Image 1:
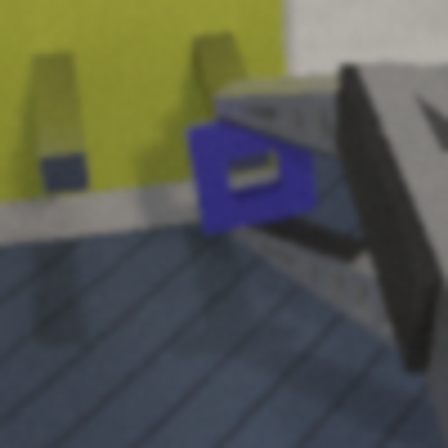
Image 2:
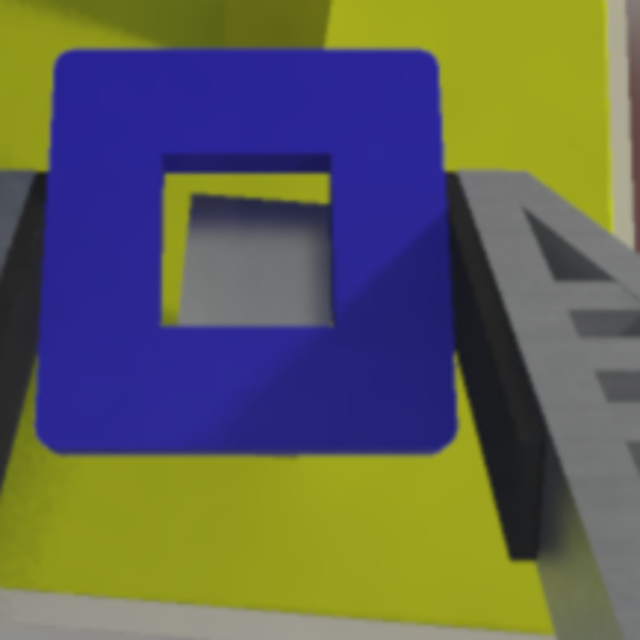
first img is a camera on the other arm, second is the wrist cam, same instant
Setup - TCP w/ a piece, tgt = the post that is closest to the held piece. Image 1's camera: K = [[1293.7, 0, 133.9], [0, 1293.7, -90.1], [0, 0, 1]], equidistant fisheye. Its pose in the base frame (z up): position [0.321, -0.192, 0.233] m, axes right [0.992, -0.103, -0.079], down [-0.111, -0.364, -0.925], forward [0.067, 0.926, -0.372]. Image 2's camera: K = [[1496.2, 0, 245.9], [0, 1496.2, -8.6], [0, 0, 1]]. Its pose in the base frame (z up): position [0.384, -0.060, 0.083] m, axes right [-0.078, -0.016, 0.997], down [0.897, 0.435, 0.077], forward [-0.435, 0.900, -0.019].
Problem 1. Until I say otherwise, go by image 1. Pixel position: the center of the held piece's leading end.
(250, 163)
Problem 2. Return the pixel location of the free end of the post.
(247, 151)
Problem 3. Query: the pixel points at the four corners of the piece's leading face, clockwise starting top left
(184, 127), (301, 101), (311, 196), (200, 222)
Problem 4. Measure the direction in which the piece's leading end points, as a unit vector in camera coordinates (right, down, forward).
[-0.15, -0.37, 0.92]
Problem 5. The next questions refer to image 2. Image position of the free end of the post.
(258, 270)
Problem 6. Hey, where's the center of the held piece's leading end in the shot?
(246, 255)
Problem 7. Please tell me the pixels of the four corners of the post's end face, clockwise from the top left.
(190, 192), (337, 204), (329, 351), (176, 339)
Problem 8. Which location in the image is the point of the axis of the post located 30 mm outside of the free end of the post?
(273, 103)
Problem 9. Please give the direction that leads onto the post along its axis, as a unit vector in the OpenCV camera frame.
[-0.02, 0.43, 0.90]
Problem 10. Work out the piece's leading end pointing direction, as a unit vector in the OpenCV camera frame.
[0.00, 0.39, 0.92]
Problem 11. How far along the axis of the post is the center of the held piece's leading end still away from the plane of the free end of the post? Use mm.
3.5 mm
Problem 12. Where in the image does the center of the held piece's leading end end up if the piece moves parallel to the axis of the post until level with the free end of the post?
(245, 269)
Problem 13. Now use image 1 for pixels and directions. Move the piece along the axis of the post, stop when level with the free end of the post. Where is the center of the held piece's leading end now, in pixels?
(247, 154)
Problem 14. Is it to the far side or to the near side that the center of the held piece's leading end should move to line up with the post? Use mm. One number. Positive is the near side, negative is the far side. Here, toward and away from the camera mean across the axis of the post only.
0.8
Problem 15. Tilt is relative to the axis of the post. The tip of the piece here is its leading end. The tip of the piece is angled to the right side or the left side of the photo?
It is angled to the left side.
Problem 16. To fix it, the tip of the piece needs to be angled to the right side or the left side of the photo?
It needs to be angled to the right side.
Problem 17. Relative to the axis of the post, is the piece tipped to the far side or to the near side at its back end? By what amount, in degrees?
far side, 1.4 deg
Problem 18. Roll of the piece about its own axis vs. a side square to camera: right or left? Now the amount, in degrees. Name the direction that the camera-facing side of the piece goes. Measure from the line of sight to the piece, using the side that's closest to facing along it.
right, 12.7 deg
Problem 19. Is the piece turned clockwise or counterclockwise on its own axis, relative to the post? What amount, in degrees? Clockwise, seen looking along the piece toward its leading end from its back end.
counterclockwise, 4.5 deg
